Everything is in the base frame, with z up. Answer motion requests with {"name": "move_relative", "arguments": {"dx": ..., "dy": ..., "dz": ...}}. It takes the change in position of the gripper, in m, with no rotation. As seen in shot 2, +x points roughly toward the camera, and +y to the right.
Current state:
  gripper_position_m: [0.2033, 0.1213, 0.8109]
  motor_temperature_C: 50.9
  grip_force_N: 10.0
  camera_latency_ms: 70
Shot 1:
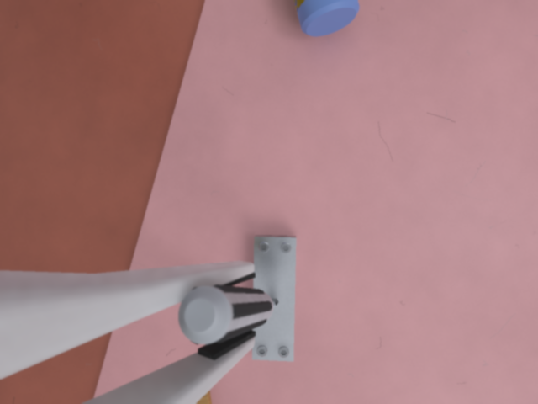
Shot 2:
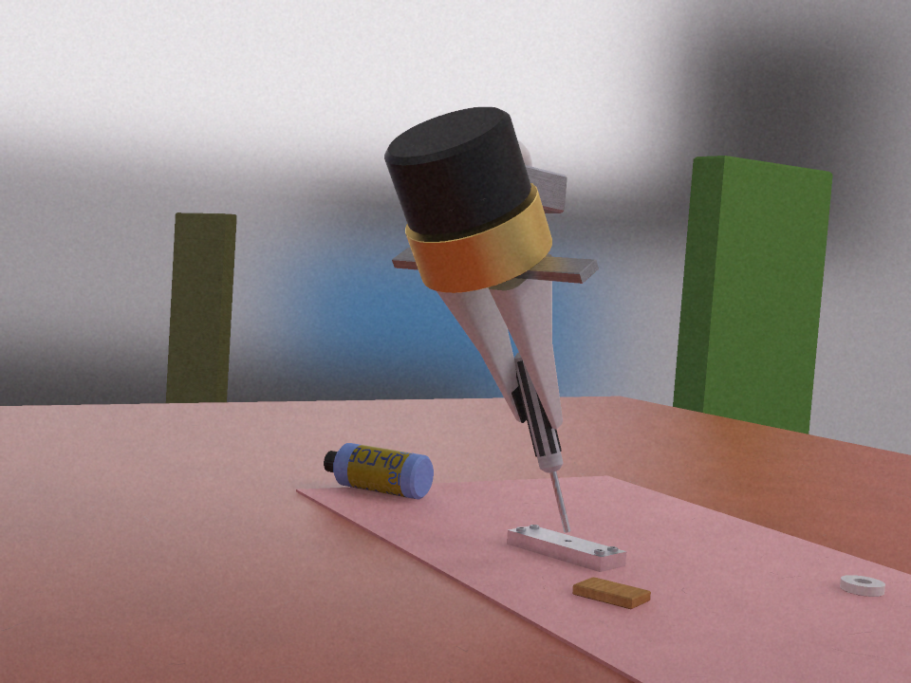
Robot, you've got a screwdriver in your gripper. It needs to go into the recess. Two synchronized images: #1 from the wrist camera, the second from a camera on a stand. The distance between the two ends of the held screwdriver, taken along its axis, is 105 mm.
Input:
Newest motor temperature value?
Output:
50.9 C
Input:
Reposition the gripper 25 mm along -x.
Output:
{"name": "move_relative", "arguments": {"dx": -0.0250, "dy": 0.0000, "dz": 0.0000}}
